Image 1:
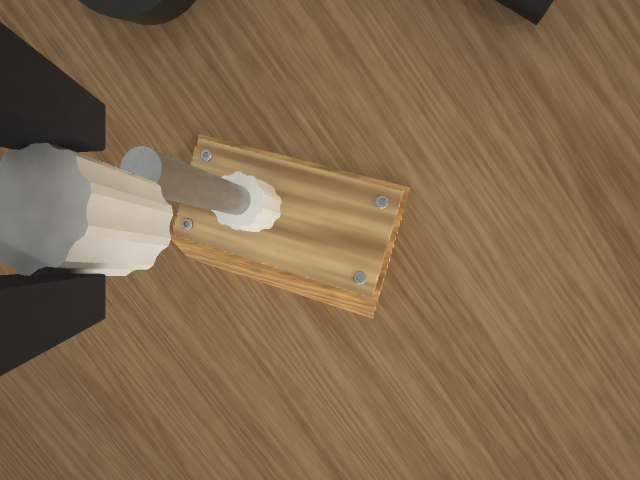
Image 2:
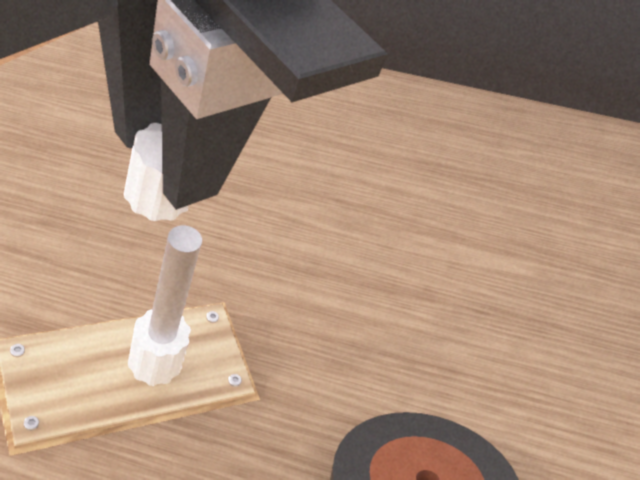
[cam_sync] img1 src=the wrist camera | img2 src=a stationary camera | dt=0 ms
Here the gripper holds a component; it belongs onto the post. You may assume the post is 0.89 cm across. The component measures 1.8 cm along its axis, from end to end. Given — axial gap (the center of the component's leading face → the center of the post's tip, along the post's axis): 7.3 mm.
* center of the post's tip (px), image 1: x=140, y=169
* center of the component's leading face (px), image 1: x=127, y=224
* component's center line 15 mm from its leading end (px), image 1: x=53, y=210
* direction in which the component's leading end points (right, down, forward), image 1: [0.21, 0.08, 0.97]
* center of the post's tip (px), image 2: x=185, y=238
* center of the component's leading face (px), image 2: x=157, y=195
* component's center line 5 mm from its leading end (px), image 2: x=160, y=182
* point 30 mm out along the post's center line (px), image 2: x=204, y=159
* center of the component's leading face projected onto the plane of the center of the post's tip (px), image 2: x=154, y=213
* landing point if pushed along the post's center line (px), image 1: x=153, y=227
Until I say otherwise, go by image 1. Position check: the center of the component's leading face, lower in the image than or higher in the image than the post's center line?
lower
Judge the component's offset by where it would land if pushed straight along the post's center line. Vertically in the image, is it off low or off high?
Low
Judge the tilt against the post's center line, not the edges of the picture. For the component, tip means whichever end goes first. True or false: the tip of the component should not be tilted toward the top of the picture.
False
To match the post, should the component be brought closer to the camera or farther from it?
Farther
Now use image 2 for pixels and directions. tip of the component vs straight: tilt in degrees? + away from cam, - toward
+2°
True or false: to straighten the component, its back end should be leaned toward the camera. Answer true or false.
false
